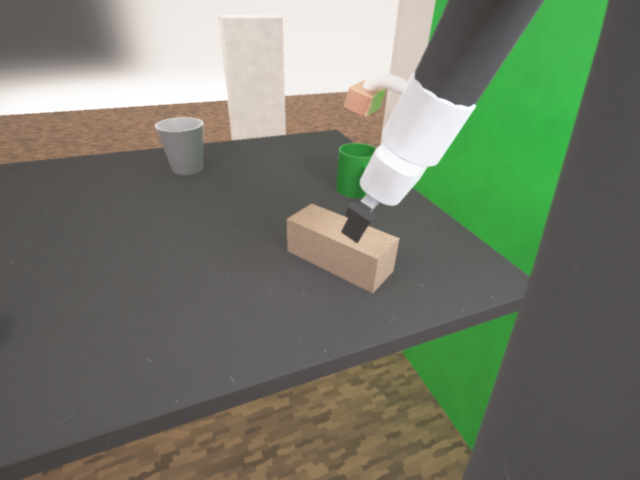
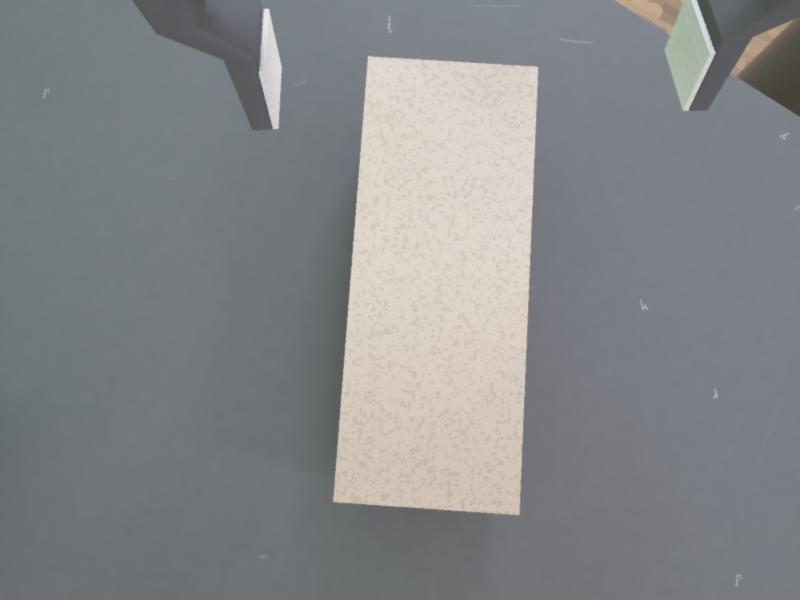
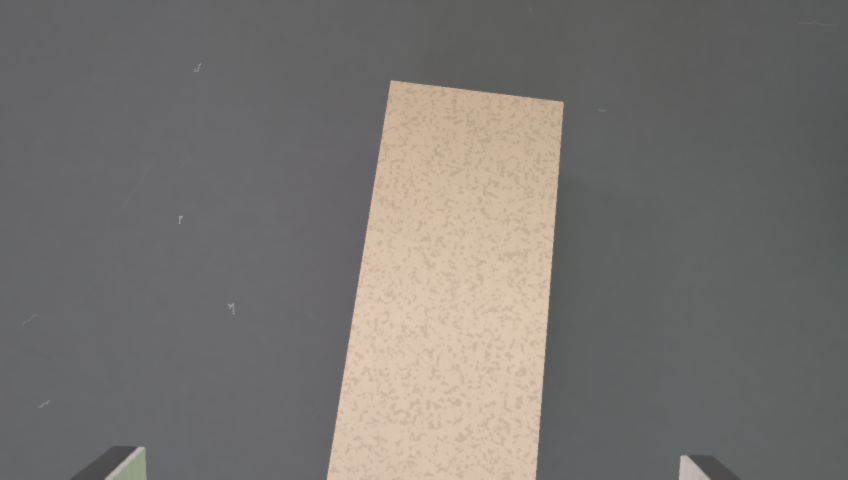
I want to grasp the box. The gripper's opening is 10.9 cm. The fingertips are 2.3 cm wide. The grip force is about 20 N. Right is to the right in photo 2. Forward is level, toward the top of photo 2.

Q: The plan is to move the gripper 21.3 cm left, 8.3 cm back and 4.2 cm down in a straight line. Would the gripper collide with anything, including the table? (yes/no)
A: no
